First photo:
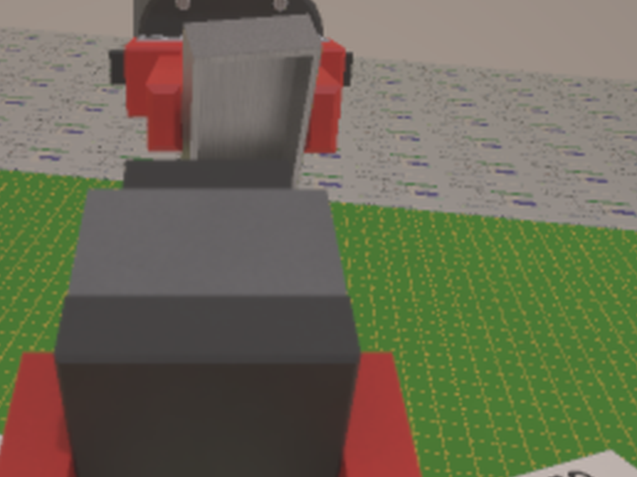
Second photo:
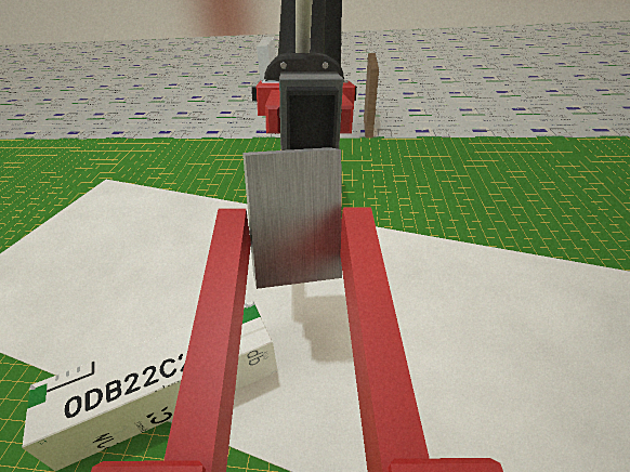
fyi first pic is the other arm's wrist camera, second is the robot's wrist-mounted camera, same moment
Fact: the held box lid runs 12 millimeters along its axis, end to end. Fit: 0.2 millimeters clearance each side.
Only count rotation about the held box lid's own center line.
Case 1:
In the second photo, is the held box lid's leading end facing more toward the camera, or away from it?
Away
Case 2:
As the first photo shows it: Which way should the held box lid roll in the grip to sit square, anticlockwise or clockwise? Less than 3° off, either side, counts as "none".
none
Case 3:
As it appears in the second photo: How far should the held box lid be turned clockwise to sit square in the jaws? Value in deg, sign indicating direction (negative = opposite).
2
